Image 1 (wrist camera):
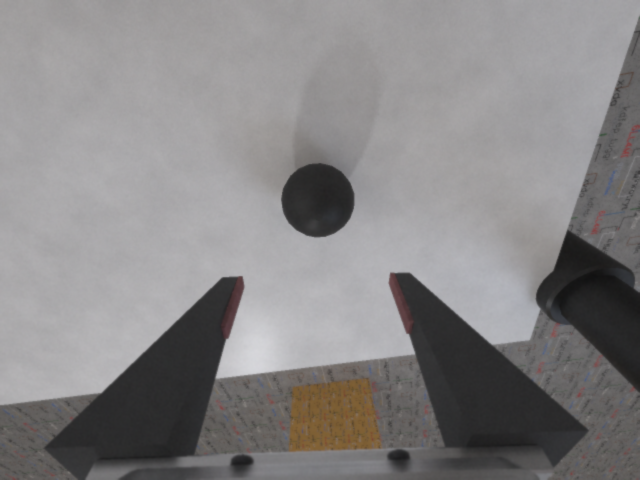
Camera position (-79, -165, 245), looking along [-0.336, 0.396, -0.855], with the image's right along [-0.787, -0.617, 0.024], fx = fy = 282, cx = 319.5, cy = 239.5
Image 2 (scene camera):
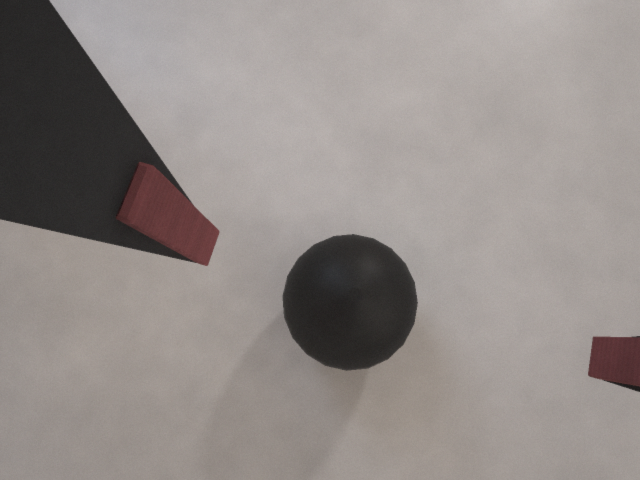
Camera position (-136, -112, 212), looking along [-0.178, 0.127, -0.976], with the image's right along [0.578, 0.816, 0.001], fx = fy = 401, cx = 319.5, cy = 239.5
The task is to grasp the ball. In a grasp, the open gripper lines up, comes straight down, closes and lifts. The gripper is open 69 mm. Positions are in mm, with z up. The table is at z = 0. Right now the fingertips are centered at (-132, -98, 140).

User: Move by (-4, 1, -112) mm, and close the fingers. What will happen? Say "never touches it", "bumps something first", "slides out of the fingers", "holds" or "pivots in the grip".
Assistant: holds

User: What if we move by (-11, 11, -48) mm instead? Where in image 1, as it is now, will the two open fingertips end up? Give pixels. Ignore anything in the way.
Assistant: (265, 251) and (371, 249)

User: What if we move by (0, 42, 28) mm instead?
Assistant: (182, 380) and (336, 376)
